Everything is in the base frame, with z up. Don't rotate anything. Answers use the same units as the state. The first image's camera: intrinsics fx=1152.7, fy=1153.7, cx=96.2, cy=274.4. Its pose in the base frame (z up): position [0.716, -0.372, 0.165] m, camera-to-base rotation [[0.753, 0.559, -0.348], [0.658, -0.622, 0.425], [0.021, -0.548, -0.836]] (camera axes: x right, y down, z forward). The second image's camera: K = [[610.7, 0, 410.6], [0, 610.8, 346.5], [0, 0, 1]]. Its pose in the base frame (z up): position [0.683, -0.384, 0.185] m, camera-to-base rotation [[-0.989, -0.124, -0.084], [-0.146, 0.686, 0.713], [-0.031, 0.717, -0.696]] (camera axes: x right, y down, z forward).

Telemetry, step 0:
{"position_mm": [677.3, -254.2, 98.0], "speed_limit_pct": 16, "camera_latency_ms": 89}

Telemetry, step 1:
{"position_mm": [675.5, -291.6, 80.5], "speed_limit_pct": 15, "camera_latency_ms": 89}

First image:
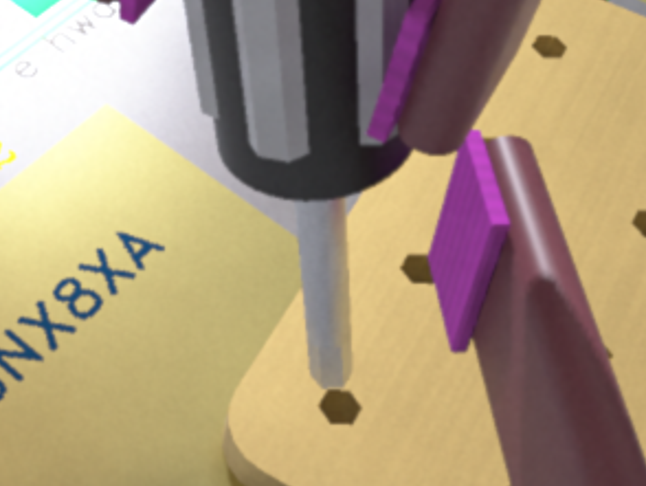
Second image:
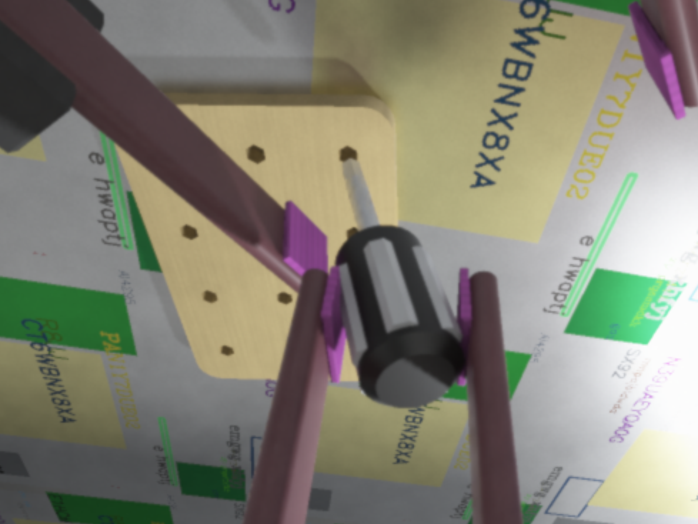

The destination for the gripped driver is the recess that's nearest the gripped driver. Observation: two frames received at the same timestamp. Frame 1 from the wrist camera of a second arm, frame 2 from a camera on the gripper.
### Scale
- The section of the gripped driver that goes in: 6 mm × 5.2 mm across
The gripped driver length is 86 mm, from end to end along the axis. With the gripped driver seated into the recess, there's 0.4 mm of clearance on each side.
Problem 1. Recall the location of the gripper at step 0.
[677.3, -254.2, 98.0]
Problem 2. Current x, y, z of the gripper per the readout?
[675.5, -291.6, 80.5]
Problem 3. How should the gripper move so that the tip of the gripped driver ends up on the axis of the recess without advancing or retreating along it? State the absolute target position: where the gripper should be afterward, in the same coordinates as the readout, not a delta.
[677.4, -287.4, 80.5]
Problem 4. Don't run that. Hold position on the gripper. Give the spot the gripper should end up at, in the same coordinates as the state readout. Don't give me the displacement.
[675.5, -291.6, 80.5]
